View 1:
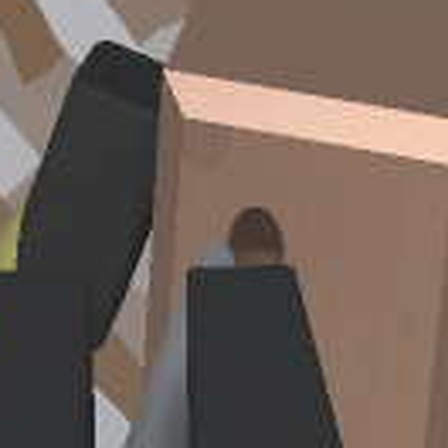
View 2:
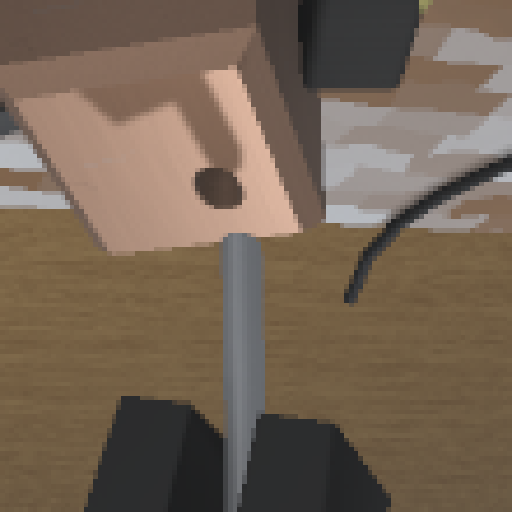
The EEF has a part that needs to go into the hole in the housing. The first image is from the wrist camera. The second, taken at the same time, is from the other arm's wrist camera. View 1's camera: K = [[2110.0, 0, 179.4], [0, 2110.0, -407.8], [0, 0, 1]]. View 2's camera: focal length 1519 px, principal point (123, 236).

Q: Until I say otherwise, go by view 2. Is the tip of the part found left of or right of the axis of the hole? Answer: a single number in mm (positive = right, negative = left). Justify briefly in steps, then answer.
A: Tip at (241, 242), hole at (218, 188)
Gap along the axis ≈ 6.0 mm
Pushed straight in, it lands at (240, 189)
Its miss has a component of 21.6 px right
Scale that way ≈ 10.13 px/mm
Offset = 21.6 / 10.13 = 2.1 mm
So: 2.1

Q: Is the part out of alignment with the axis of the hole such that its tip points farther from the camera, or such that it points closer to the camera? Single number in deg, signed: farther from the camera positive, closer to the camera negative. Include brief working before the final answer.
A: If it were straight, the part would be seen about 62° from end-on
It's seen about 72° from end-on
Its back end leans 72 - 62 = 10° farther from the camera, so its tip points closer to the camera
So: -10

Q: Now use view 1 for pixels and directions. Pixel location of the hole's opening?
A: (254, 256)

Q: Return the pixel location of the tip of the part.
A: (212, 290)

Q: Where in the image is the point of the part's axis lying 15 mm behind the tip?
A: (177, 389)

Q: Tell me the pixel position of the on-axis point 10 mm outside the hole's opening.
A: (227, 336)

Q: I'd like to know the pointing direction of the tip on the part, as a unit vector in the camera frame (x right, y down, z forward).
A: [0.17, -0.12, 0.98]

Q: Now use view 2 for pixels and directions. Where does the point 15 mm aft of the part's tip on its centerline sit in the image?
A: (245, 394)

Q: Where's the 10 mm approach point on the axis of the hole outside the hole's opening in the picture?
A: (220, 279)

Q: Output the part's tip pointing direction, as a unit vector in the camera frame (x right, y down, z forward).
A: [0.00, -0.95, 0.31]

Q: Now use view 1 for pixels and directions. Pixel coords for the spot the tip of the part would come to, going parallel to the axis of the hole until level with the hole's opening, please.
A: (229, 243)

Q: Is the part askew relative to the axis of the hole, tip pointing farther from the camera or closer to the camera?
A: Farther

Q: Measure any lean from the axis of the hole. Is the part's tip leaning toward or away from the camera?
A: It's leaning away from the camera.
